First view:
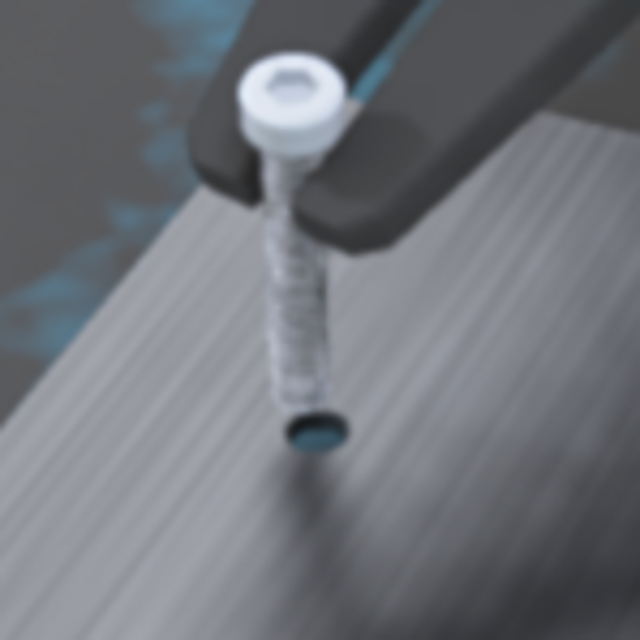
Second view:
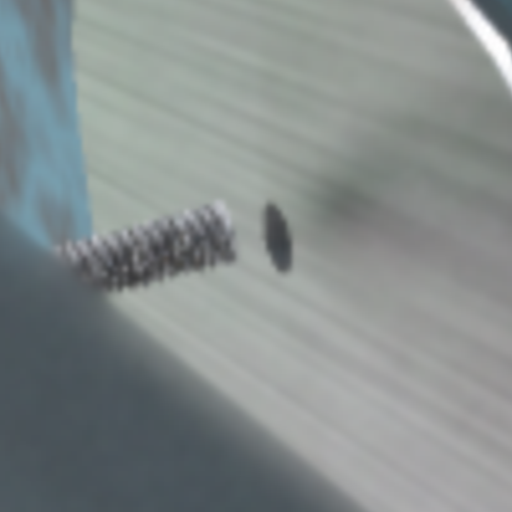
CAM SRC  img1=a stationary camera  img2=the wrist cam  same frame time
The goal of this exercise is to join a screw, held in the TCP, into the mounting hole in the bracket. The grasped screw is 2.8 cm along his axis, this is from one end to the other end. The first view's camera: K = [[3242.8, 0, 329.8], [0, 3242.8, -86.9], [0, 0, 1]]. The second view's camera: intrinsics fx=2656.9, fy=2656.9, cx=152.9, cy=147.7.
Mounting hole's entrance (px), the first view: (317, 431)
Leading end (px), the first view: (301, 391)
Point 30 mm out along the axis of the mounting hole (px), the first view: (297, 58)
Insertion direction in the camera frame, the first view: [0.04, 0.85, 0.53]
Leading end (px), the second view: (228, 231)
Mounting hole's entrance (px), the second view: (277, 238)
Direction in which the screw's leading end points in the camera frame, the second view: [0.95, -0.25, 0.16]
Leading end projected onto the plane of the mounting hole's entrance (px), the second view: (275, 221)
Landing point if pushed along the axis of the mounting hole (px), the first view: (303, 426)
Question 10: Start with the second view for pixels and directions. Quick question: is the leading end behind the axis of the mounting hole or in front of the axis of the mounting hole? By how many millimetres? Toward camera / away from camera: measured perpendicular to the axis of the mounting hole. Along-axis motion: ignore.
0.4 mm in front
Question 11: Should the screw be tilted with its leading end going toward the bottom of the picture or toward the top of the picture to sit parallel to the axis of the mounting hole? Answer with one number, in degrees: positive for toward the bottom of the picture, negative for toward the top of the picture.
3
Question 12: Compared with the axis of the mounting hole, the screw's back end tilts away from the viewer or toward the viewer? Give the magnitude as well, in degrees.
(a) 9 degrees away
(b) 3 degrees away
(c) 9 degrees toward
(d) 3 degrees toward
a
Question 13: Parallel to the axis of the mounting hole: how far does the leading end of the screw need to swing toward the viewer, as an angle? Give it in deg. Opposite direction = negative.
-9
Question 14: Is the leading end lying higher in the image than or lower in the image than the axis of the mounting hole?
Higher
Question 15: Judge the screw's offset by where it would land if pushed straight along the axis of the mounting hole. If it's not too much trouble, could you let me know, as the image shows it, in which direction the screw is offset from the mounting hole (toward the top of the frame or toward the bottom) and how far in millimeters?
Toward the top of the frame, 1.0 mm
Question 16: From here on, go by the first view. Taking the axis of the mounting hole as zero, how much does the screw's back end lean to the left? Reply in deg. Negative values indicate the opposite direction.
-1
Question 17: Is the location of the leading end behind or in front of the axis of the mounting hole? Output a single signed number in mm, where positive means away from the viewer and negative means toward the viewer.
0.6
